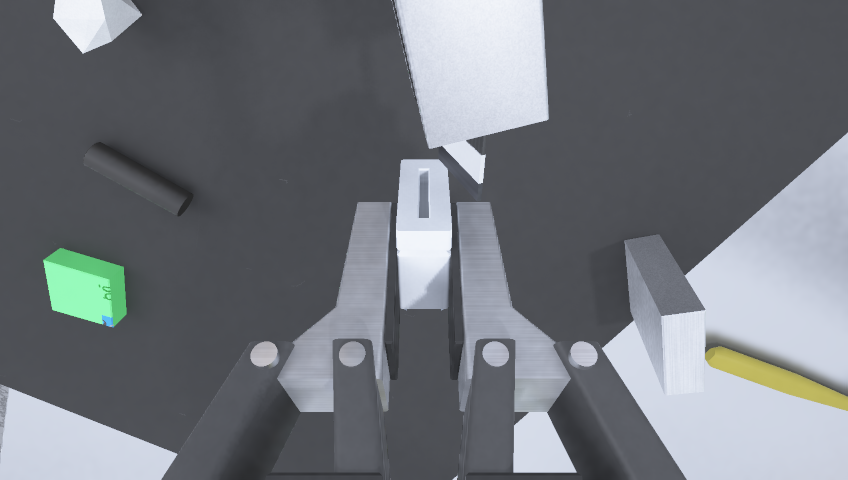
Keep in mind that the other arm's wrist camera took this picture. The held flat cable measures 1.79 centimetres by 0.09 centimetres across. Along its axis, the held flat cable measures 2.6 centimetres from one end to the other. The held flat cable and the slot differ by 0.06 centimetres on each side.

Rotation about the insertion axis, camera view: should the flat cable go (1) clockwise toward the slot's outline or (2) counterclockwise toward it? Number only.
1
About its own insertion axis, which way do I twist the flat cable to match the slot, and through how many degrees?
Clockwise, through 23 degrees.
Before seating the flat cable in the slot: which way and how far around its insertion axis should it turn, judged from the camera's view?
clockwise 23°
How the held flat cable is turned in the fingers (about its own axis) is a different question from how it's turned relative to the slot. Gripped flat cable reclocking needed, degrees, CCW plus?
-18°
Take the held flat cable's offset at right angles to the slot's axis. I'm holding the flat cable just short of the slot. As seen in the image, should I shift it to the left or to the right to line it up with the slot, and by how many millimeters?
To the left, 7 mm
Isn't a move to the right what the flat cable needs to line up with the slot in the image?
No
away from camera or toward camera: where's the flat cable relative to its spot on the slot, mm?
toward camera, 3 mm
